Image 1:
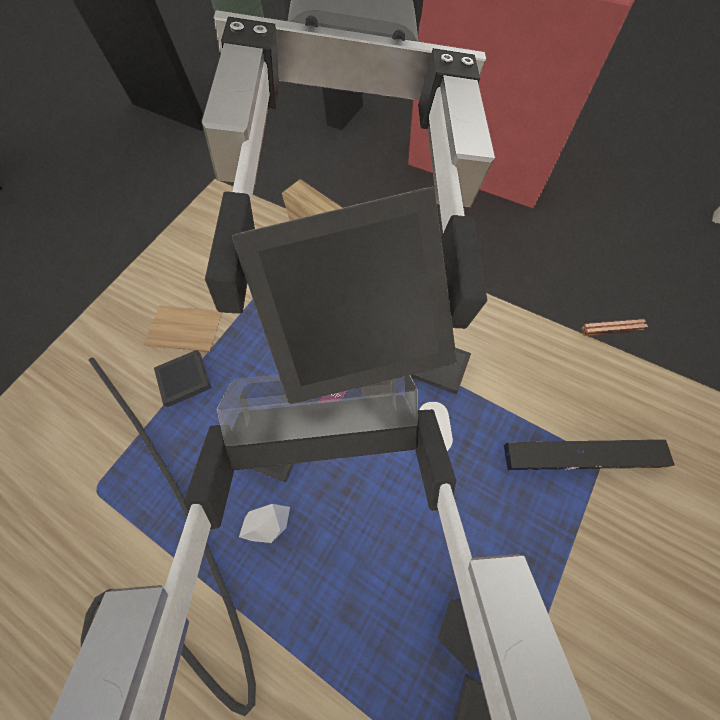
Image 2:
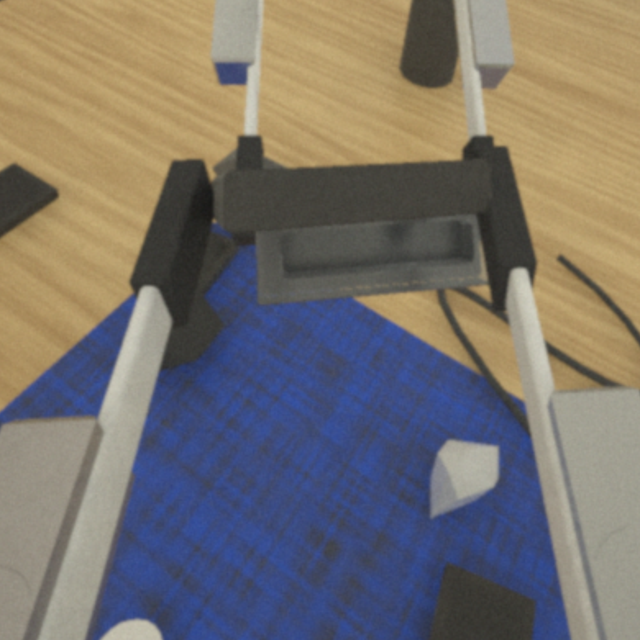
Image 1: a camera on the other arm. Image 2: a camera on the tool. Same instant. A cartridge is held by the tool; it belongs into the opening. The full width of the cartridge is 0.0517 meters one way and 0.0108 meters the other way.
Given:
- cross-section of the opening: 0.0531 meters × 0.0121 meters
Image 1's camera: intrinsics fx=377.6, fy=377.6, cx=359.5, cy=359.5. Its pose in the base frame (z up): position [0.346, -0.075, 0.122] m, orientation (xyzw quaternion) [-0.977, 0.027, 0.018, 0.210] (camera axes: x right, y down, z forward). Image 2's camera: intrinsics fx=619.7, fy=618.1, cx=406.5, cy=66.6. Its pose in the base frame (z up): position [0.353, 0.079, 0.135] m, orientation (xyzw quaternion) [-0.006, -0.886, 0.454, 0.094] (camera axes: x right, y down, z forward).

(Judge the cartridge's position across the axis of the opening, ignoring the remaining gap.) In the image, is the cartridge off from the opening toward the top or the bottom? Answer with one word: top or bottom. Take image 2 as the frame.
top
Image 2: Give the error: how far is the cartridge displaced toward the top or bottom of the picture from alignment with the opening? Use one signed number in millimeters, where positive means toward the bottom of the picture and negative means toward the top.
-15.2 mm
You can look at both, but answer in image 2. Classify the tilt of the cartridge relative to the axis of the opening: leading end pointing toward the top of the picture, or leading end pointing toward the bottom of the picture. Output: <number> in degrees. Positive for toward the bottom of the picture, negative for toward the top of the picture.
1
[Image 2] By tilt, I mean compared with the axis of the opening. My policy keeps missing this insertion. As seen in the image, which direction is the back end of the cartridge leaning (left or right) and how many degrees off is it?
Right, 9 degrees
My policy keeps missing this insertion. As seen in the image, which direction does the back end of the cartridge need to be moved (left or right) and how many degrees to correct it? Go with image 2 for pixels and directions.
Left, 9 degrees
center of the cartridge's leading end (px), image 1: (371, 376)
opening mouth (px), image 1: (318, 383)
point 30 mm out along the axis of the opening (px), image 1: (308, 299)
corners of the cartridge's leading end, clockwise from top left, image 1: (290, 389), (447, 350), (458, 363), (287, 405)
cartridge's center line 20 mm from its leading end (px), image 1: (356, 315)
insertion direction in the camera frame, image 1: [0.06, 0.93, 0.37]
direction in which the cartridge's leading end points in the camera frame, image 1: [0.22, 0.90, 0.39]
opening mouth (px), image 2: (379, 248)
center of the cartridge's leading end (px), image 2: (316, 192)
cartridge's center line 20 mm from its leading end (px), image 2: (333, 192)
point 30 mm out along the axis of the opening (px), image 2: (398, 263)
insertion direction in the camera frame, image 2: [-0.18, 0.17, 0.97]
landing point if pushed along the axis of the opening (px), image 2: (315, 191)
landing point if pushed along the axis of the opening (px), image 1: (372, 400)
